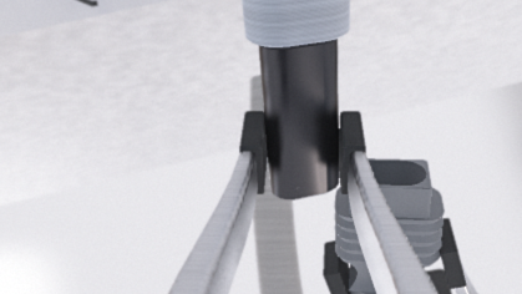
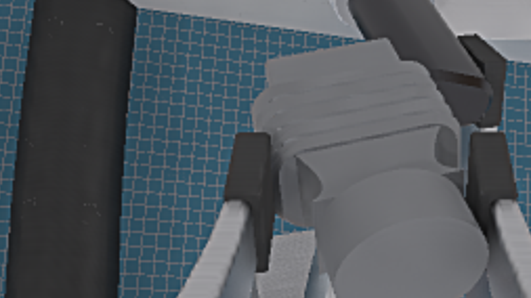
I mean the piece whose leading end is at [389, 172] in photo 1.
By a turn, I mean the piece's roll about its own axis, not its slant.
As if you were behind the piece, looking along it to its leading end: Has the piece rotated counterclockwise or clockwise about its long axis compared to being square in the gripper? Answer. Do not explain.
Counterclockwise
